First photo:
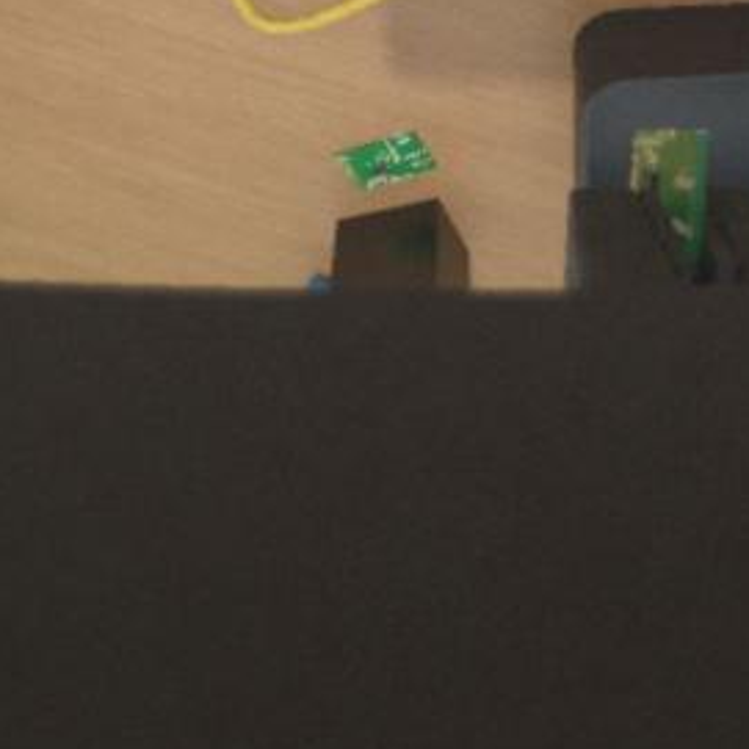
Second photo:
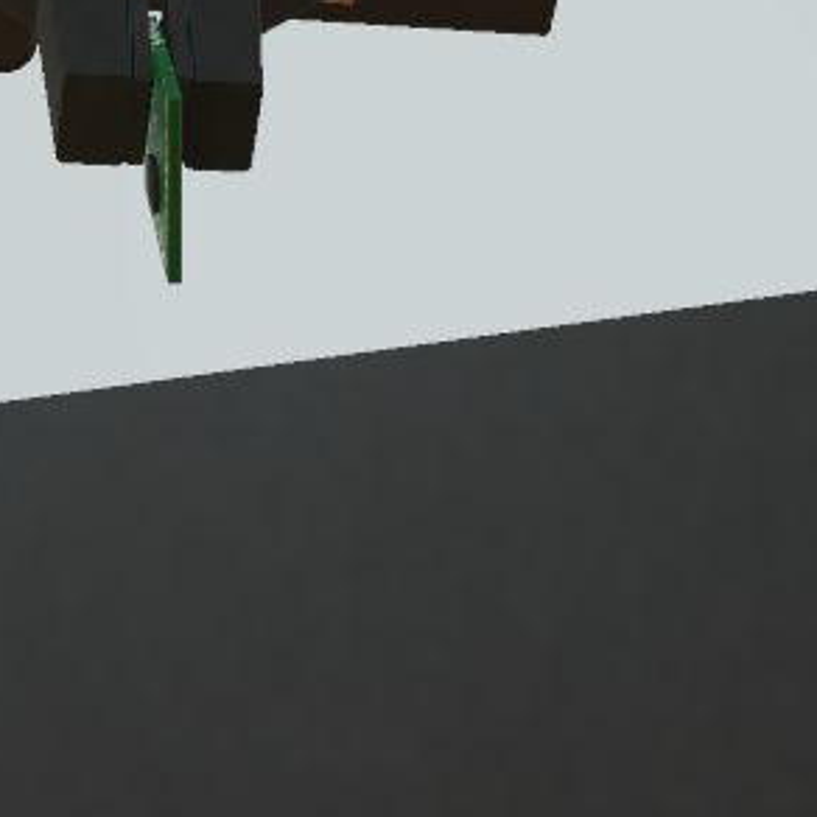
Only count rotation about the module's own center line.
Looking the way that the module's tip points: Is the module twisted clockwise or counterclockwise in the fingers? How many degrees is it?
4.4° clockwise
